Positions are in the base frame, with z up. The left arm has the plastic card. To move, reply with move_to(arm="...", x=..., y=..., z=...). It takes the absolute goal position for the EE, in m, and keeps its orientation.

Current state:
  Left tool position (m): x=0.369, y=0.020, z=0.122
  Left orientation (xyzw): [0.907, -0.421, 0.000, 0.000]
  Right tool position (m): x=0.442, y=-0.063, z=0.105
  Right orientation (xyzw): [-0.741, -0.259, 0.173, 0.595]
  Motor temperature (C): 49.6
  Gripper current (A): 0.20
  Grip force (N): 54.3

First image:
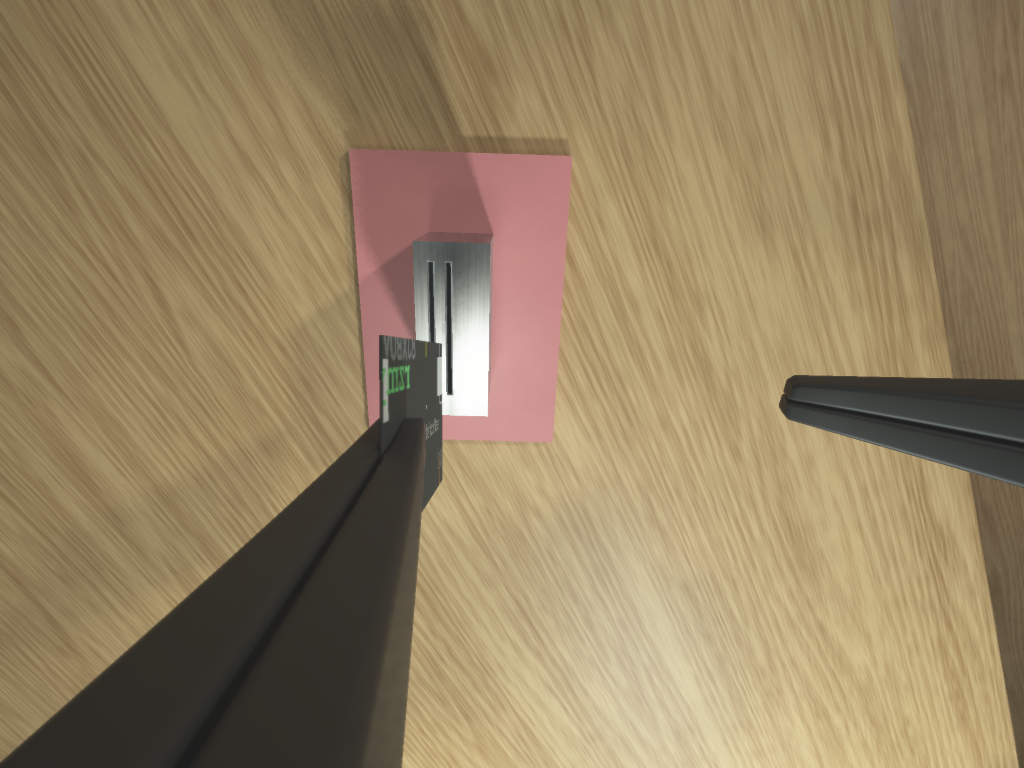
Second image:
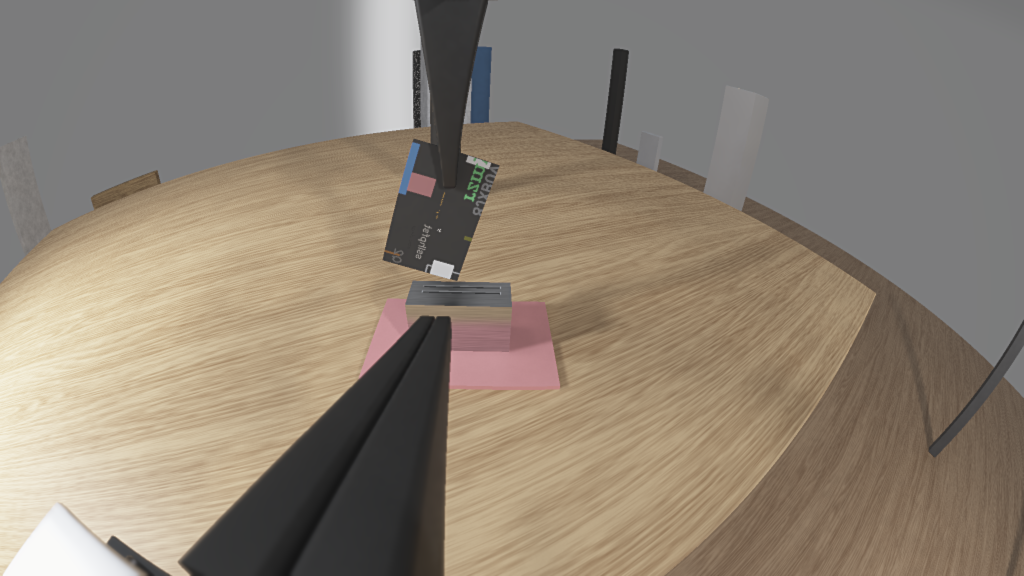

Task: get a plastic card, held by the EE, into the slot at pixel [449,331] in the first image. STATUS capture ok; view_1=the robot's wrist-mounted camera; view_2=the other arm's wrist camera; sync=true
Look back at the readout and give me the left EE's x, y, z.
x=0.369, y=0.020, z=0.122
